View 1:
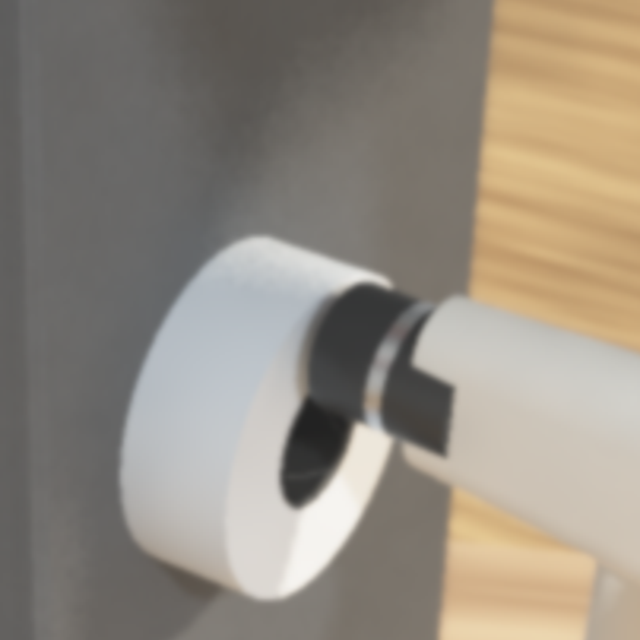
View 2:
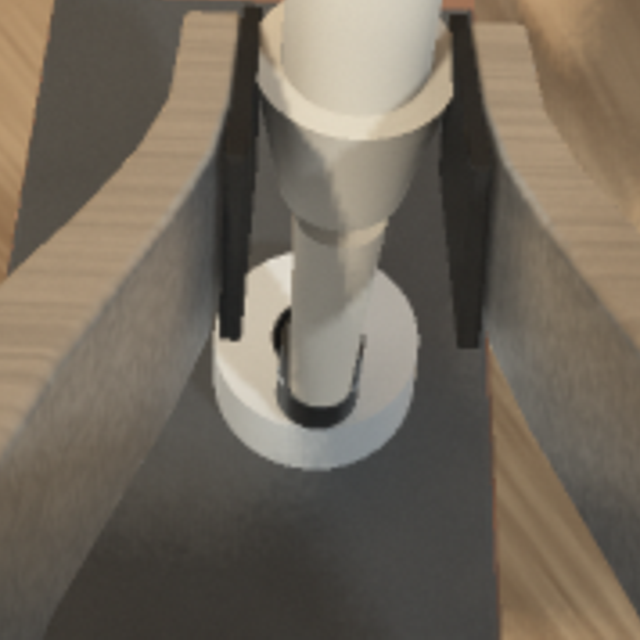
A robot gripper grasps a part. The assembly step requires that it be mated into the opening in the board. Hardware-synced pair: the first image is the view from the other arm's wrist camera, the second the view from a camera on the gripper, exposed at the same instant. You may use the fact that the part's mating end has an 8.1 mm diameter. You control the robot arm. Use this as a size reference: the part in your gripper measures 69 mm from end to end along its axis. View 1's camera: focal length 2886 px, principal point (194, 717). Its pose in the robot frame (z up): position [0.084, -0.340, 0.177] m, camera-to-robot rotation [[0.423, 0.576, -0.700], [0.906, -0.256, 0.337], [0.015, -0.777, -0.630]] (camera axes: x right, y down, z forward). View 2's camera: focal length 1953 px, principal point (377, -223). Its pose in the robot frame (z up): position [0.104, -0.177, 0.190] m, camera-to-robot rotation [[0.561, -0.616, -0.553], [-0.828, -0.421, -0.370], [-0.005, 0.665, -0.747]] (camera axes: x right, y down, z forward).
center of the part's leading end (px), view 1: (343, 342)
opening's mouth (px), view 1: (319, 438)
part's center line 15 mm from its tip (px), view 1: (562, 434)
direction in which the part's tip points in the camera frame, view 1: [-0.81, -0.40, 0.43]
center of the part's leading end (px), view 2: (316, 395)
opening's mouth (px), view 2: (316, 336)
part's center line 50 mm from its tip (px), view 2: (356, 52)
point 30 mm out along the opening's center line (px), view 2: (327, 155)
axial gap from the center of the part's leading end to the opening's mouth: 1 mm
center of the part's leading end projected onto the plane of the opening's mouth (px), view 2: (315, 402)
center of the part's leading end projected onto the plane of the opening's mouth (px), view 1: (323, 335)

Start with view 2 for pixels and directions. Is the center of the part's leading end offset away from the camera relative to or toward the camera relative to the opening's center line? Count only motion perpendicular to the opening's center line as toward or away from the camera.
toward

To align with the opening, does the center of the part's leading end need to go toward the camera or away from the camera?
away

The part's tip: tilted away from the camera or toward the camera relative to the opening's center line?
toward

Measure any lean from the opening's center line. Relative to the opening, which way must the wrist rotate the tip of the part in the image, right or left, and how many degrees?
Right, 2 degrees

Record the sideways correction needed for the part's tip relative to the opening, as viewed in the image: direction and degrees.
Right, 2°
